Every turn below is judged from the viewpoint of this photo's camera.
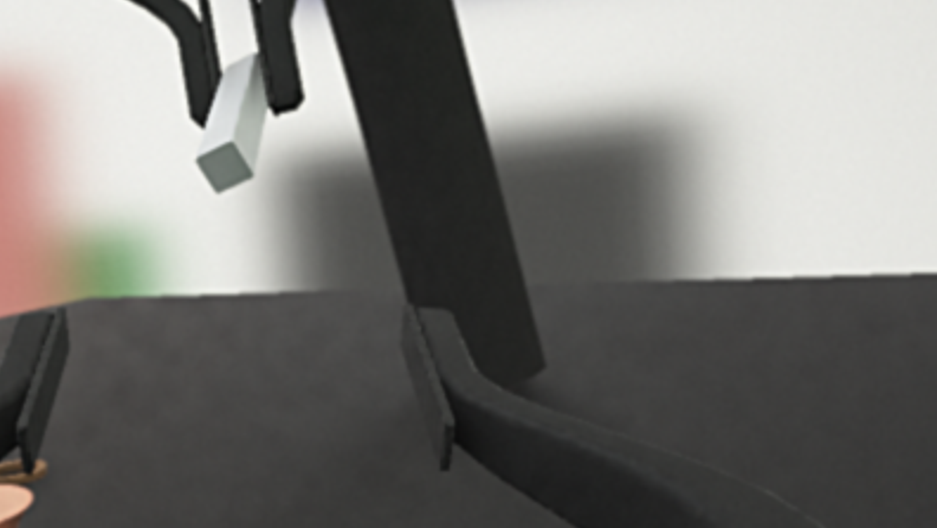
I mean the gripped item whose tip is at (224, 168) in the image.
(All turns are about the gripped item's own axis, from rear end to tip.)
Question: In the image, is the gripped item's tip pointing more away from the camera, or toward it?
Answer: toward
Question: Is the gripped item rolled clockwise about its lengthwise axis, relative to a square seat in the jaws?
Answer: no
